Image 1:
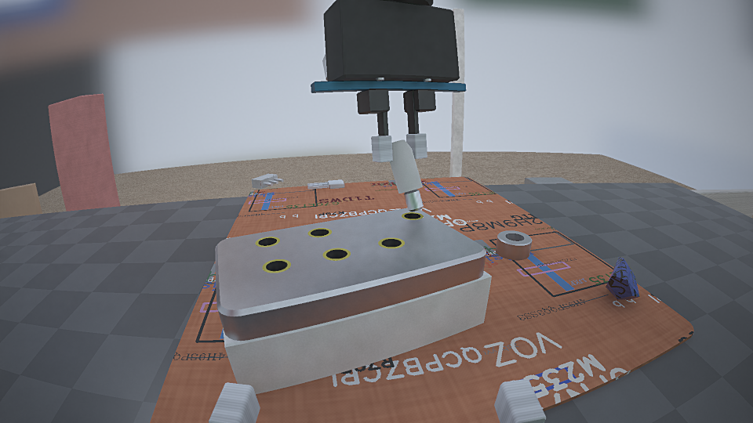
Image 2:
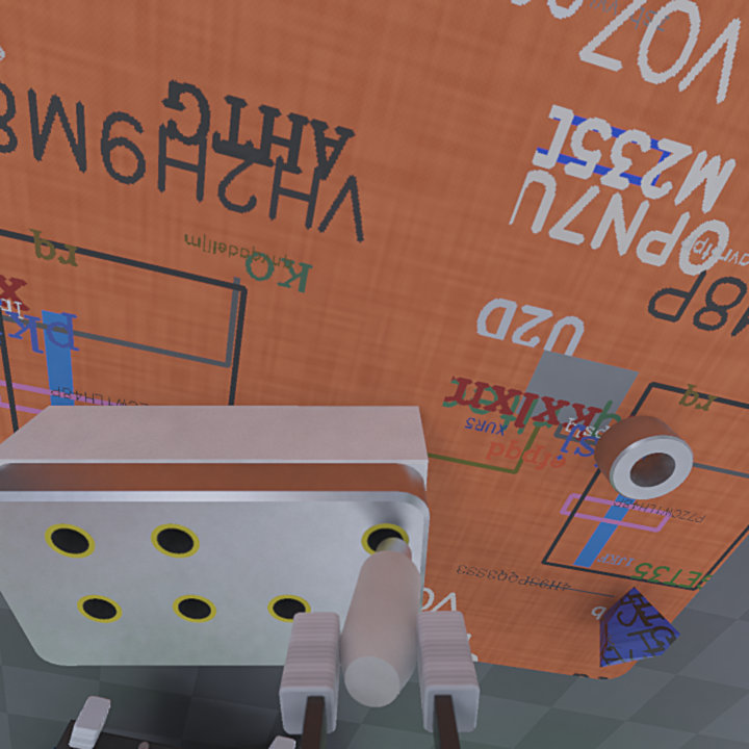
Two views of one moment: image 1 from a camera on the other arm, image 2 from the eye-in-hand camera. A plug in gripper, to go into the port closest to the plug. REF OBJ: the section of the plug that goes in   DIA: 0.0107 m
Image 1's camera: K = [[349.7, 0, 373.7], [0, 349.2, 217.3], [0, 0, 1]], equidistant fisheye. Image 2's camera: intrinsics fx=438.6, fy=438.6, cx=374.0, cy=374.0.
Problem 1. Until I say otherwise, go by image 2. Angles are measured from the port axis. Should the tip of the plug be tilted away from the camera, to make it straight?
No
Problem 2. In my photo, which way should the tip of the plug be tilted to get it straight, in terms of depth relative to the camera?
Toward the camera
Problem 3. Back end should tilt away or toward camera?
away
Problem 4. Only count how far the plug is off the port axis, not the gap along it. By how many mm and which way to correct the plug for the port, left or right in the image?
2.7 mm left
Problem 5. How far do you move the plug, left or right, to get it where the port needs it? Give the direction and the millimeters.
2.7 mm left
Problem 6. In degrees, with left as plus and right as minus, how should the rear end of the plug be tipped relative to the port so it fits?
-7°
